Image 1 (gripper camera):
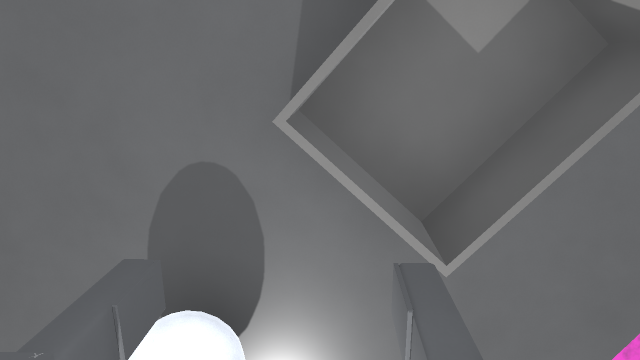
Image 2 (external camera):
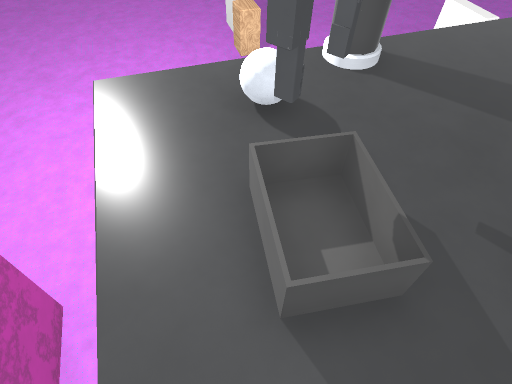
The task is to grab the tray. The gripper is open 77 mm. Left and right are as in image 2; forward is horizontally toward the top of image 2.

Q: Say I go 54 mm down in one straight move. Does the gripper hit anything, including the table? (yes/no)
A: yes
